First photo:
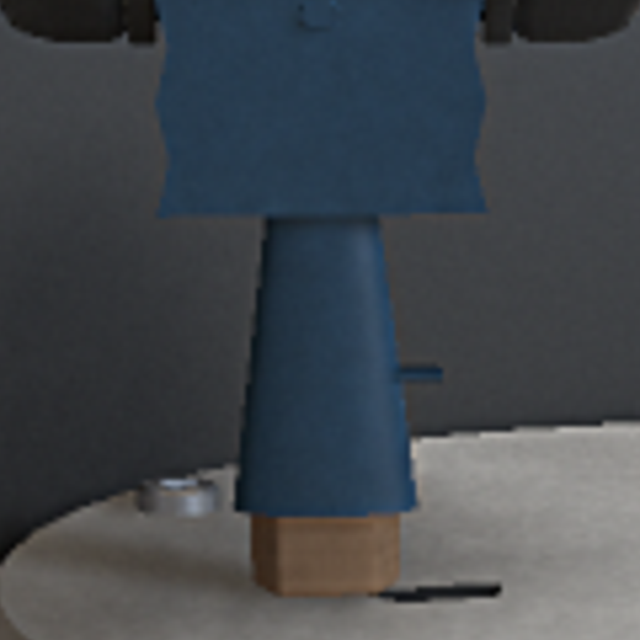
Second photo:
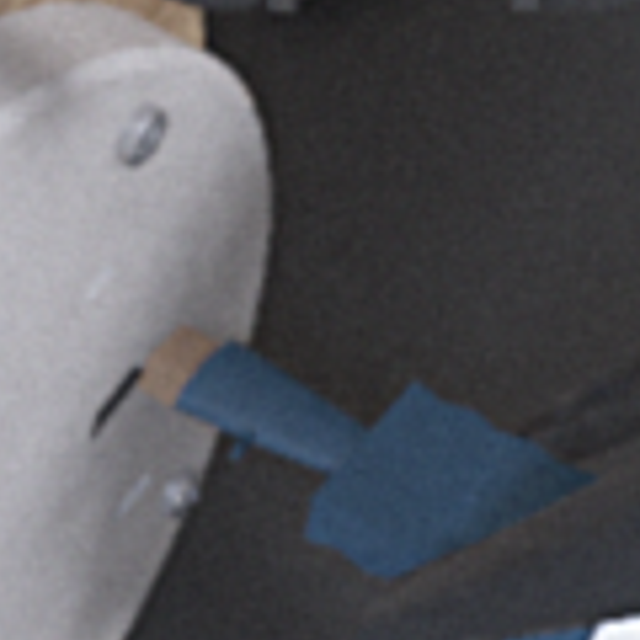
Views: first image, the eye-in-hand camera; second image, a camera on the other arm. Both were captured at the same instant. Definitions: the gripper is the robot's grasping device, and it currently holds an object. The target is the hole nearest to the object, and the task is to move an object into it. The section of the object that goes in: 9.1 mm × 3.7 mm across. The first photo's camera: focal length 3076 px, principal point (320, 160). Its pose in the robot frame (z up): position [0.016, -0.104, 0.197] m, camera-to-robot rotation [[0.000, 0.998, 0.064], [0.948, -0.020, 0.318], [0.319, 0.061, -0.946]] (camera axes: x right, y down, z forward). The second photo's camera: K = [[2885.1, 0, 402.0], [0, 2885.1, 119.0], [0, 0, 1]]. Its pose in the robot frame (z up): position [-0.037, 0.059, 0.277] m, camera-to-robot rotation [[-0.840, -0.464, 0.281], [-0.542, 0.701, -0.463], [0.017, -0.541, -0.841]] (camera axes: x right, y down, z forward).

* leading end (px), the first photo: (326, 588)
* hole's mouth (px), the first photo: (439, 593)
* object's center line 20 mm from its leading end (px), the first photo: (322, 263)
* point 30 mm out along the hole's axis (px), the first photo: (440, 104)
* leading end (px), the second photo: (163, 351)
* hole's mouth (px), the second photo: (116, 398)
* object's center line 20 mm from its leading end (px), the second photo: (333, 442)
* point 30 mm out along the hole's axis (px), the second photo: (371, 551)
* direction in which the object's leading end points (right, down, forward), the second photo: [-0.85, -0.42, 0.30]
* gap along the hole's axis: 0.6 mm
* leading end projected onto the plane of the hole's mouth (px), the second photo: (158, 348)
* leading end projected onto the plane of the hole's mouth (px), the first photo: (326, 598)
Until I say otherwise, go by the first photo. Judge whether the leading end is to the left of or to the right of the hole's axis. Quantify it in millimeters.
left, 6.9 mm
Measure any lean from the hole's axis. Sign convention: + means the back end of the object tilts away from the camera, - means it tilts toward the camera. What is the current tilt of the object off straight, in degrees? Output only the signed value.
-3
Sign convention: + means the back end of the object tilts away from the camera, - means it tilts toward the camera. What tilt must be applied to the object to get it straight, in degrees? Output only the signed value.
+3
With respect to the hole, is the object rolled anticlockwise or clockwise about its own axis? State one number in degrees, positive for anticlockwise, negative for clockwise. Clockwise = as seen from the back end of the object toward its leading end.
-19
